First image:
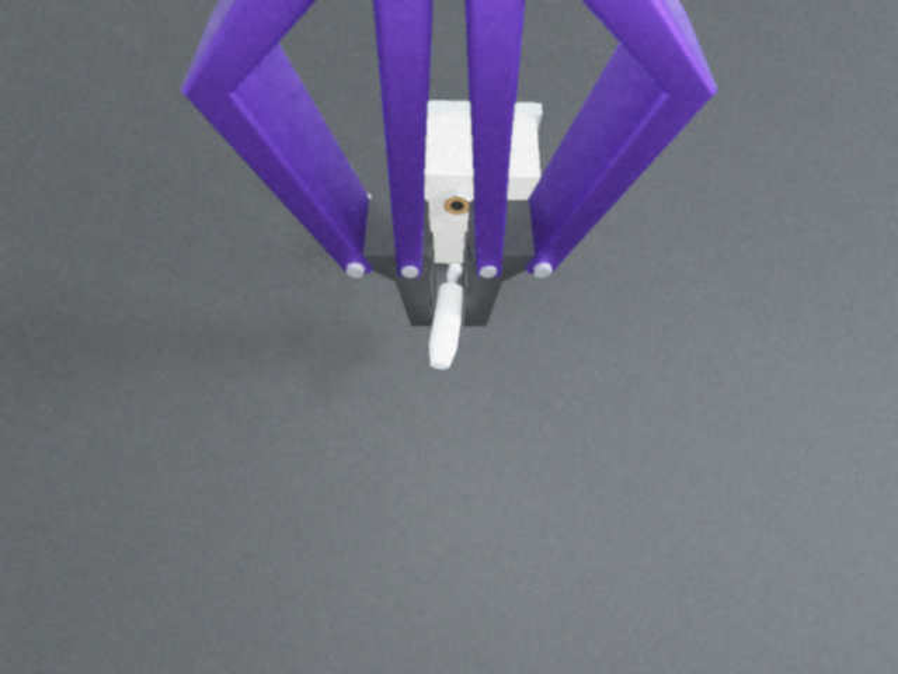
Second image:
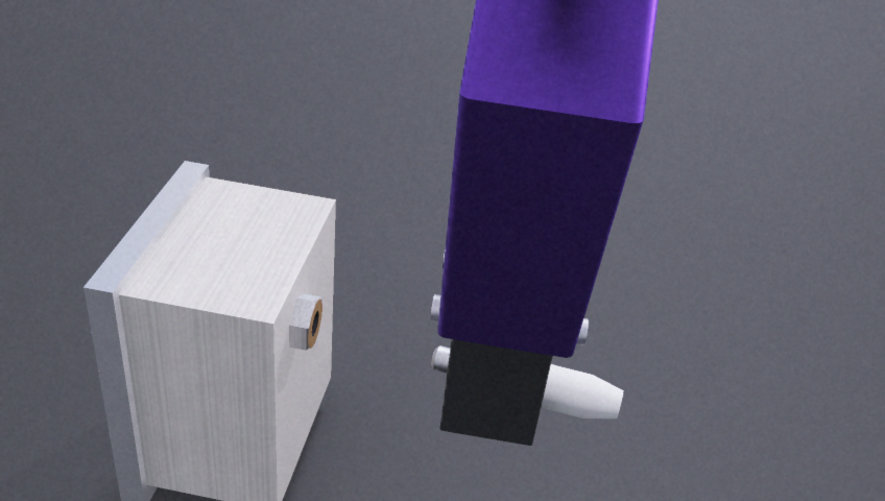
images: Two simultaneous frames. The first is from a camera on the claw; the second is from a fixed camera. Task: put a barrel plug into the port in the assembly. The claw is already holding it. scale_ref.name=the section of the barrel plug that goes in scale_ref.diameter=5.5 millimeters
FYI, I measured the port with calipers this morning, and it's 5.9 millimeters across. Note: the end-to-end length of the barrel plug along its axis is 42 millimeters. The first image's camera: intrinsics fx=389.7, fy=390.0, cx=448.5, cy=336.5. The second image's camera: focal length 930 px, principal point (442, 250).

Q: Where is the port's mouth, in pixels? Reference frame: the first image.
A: (457, 205)

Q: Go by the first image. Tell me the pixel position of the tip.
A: (455, 266)

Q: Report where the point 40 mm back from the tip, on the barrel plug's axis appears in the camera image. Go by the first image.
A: (440, 361)

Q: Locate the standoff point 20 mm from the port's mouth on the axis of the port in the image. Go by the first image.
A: (455, 245)

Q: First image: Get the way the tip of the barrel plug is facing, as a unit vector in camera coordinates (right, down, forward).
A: [0.14, -0.90, 0.40]

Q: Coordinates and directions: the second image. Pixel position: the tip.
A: (433, 356)

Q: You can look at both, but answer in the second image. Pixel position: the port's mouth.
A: (315, 323)

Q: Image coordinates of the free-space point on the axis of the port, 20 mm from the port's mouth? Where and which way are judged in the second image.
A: (403, 340)

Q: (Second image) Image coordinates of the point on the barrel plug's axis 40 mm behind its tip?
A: (612, 403)

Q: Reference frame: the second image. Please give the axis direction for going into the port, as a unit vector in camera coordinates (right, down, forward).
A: [-0.98, -0.17, 0.09]

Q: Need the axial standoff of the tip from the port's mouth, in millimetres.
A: 27.0 mm

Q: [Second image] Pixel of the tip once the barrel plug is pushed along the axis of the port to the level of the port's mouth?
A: (315, 334)

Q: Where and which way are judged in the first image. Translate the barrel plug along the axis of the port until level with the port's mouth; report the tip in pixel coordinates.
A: (457, 211)

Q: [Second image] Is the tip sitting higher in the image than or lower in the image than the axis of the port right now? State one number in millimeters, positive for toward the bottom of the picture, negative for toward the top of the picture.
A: 2.4

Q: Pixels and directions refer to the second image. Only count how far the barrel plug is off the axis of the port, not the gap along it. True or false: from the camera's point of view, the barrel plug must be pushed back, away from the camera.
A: False

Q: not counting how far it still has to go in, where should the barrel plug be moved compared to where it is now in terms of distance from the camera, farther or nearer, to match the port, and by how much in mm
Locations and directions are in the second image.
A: nearer, 2.4 mm

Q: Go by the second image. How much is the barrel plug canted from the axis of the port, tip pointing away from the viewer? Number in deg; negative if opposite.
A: 5

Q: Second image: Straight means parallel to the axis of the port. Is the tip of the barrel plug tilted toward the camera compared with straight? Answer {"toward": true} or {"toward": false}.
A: {"toward": false}

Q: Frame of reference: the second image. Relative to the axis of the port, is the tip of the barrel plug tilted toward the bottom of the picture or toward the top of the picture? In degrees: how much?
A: Up, 4 degrees

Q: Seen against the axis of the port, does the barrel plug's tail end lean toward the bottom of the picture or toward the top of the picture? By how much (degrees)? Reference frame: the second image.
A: Down, 4 degrees

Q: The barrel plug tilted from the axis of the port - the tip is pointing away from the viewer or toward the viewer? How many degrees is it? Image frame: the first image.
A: 0 degrees

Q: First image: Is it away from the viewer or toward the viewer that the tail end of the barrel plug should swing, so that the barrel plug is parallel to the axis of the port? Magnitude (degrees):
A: 0 degrees
